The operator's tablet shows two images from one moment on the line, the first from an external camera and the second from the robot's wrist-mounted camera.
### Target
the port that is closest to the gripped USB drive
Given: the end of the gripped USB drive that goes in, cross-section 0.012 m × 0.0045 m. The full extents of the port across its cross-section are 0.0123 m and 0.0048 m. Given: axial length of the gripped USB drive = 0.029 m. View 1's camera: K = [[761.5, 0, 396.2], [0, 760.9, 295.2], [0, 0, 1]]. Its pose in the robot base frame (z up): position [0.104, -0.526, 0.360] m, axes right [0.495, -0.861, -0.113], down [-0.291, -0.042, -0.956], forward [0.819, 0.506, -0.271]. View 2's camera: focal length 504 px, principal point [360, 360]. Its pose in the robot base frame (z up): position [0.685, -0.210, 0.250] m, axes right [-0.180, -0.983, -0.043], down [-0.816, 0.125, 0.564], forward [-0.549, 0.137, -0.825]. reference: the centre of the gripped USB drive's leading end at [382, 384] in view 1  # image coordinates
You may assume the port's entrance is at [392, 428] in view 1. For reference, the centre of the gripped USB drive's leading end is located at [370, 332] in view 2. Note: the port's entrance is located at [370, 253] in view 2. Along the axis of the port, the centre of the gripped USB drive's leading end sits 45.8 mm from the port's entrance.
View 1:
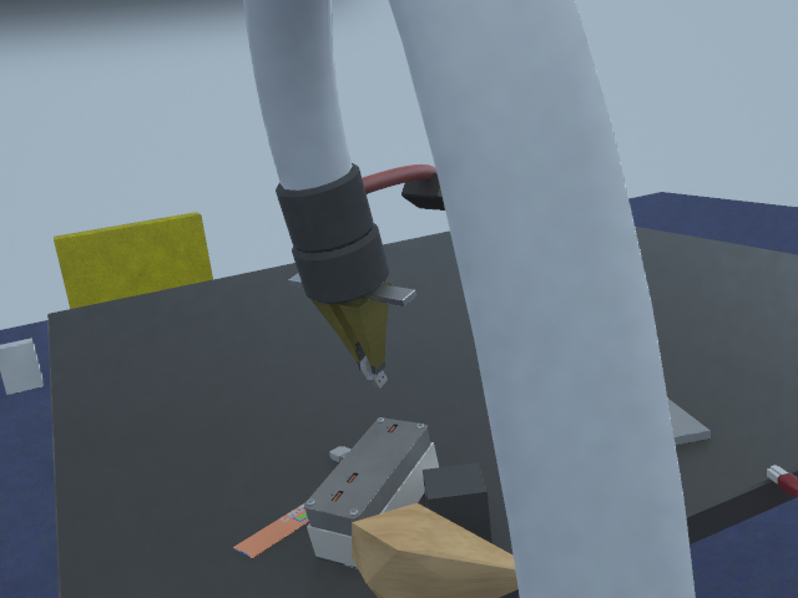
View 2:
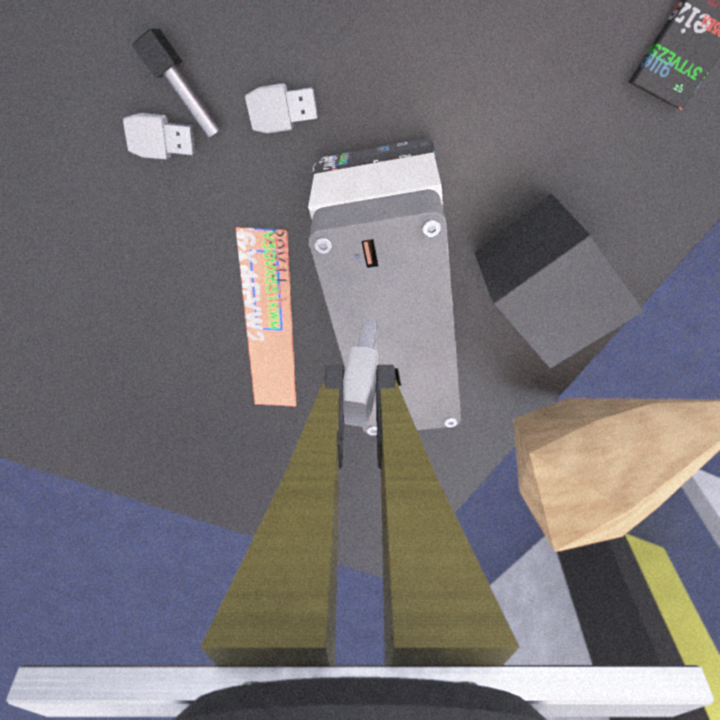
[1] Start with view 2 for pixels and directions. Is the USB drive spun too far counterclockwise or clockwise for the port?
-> Clockwise

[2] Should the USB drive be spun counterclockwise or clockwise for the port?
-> Counterclockwise

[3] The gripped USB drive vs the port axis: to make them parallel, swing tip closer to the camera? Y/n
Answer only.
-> no

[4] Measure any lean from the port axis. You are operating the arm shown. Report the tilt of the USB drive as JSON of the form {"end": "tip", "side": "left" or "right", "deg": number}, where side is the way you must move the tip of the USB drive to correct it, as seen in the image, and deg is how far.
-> {"end": "tip", "side": "left", "deg": 9}

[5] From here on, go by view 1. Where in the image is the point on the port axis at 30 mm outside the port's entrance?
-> [386, 399]

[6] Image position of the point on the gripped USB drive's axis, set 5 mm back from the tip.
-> [379, 379]

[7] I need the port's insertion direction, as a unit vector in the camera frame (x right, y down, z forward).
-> [0.19, 0.89, 0.40]

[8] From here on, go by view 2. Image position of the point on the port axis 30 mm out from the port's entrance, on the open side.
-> [370, 302]

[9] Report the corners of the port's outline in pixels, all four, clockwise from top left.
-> [360, 240], [373, 238], [378, 266], [366, 268]

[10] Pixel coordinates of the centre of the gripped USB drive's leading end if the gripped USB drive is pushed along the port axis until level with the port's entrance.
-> [370, 253]

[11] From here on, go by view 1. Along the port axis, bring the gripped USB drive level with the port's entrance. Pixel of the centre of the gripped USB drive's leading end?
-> [392, 428]
